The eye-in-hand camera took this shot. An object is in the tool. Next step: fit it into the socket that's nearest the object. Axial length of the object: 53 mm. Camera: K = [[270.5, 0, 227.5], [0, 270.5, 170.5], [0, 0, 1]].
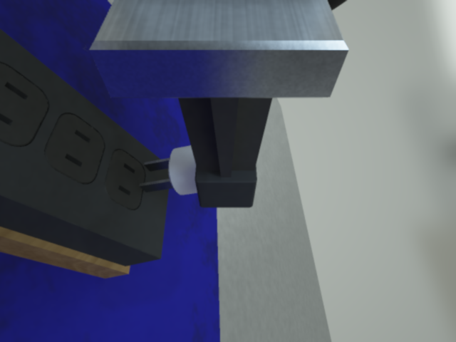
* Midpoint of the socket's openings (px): (127, 179)
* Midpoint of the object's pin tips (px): (144, 177)
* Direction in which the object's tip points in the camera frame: [-0.96, 0.16, 0.23]
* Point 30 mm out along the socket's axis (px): (177, 160)
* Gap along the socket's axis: 3.7 mm

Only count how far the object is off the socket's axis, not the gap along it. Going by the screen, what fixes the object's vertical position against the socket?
Bring it higher

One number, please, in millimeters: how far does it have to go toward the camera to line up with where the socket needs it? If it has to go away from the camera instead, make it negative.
+8.0 mm

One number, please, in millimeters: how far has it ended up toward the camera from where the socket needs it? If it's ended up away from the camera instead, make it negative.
-8.0 mm

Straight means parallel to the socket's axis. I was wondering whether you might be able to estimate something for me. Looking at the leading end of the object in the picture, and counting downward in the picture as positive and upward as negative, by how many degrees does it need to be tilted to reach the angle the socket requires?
+9°

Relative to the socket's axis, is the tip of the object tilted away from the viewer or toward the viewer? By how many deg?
Toward, 7°

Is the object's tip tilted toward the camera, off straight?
Yes.

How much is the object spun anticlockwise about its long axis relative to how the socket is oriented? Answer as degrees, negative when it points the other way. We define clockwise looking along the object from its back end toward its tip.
0
